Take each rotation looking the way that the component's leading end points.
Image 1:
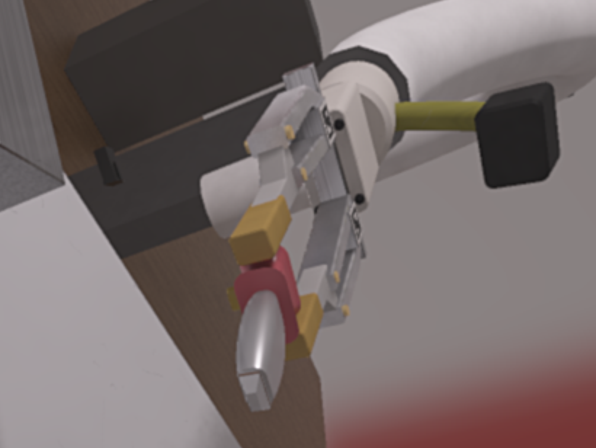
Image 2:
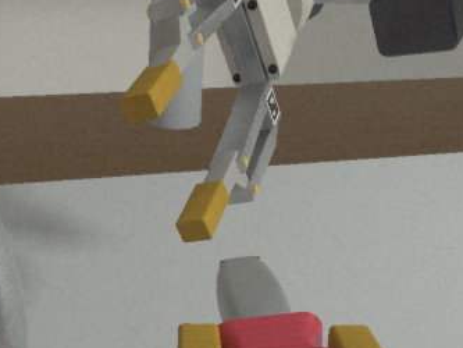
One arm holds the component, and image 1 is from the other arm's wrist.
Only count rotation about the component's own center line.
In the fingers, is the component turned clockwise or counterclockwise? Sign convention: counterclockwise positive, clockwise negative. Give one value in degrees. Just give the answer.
6
